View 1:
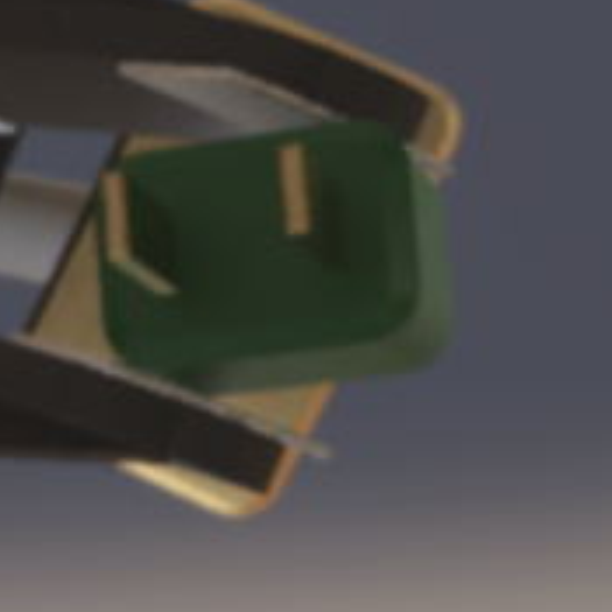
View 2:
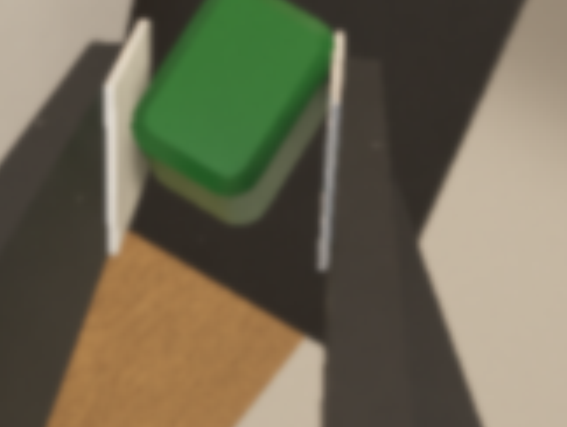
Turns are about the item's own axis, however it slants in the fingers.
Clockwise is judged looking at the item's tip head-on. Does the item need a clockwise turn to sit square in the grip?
Yes

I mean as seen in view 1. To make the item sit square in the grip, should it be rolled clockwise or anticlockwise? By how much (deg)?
Clockwise, 27.4 deg

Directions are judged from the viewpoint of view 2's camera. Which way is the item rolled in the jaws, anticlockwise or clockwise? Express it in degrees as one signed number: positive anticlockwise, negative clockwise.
-27.4
